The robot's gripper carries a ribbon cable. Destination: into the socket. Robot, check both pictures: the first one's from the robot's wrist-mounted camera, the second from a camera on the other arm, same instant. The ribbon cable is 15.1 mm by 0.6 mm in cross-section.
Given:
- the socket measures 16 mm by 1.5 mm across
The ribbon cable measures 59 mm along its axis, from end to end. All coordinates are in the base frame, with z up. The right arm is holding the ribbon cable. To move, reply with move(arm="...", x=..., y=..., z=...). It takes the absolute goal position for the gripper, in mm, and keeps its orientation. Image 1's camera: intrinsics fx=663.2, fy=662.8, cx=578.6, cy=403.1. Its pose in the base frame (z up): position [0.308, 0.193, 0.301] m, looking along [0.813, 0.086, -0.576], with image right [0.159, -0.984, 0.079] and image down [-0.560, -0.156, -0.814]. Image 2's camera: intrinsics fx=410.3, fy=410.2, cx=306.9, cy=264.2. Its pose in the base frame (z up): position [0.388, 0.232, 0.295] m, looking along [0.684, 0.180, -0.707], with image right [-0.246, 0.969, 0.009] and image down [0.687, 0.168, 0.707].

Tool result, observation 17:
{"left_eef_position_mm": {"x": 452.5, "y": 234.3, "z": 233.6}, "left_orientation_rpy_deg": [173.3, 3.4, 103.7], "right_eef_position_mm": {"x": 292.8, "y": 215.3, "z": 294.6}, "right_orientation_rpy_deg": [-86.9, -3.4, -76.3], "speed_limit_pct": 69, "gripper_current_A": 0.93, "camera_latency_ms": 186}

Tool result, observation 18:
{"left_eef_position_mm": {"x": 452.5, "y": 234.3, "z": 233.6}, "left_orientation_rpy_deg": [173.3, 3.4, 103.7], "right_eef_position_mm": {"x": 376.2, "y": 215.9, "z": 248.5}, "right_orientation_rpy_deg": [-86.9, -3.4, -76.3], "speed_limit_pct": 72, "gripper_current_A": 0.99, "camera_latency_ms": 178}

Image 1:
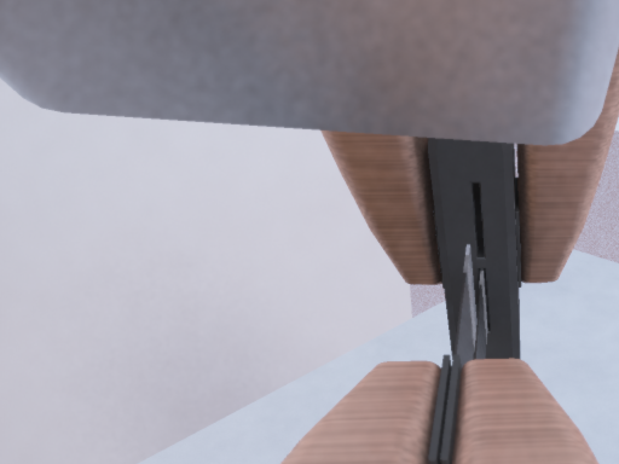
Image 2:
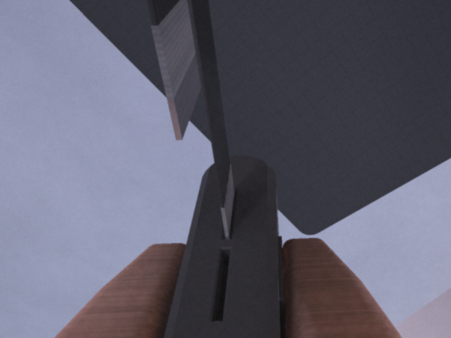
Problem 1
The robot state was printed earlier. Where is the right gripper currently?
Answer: {"x": 376.2, "y": 215.9, "z": 248.5}
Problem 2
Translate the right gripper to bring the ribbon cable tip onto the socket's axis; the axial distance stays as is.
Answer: move(arm="right", x=376.2, y=215.9, z=248.5)
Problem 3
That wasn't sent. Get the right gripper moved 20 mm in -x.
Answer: move(arm="right", x=356.2, y=215.9, z=248.5)
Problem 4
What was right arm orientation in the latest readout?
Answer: [-86.9, -3.4, -76.3]
